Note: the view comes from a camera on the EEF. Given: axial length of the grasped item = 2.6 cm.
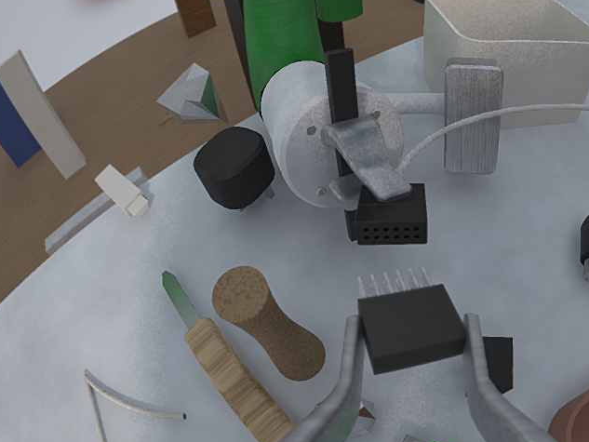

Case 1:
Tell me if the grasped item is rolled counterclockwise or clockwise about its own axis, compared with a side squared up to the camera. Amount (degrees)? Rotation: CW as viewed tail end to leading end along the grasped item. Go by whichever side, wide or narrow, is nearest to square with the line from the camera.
16 degrees clockwise

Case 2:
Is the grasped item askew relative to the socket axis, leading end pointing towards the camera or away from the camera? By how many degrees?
2 degrees away

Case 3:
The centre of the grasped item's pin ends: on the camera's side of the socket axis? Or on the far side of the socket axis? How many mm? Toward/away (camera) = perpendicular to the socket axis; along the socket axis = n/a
8.9 mm to the camera's side

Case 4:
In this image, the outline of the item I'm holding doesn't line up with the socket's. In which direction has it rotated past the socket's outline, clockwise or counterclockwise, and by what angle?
Clockwise, 5°.

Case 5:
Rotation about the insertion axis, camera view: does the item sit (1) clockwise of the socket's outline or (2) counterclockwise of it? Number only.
1

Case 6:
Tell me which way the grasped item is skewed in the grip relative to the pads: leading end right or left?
left

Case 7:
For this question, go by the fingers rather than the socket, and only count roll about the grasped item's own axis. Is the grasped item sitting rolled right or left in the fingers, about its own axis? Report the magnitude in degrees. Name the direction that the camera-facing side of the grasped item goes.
5 degrees right

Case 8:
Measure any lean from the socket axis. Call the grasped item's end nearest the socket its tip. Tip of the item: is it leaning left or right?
Left.

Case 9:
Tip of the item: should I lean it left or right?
Right.
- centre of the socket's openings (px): (391, 233)
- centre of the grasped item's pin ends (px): (391, 277)
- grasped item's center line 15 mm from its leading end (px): (407, 320)
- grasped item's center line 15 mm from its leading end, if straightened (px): (389, 322)
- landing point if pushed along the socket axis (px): (393, 213)
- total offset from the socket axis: 8.9 mm
